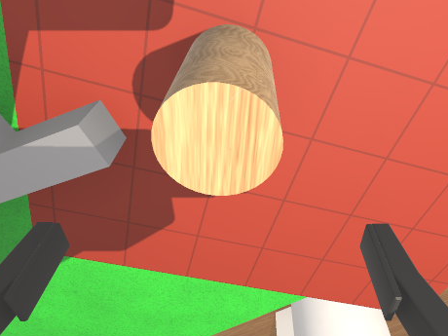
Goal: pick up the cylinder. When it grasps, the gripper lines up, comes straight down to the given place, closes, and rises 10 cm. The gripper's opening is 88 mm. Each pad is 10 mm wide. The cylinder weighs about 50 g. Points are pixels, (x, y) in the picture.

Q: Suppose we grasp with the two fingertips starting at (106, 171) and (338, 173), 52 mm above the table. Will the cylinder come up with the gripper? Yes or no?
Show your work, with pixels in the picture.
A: Way in: clear.
The fingers overlap it by 16 mm from their tips.
They meet a corner or a slope.
That's too steep for friction to hold.
Answer: No
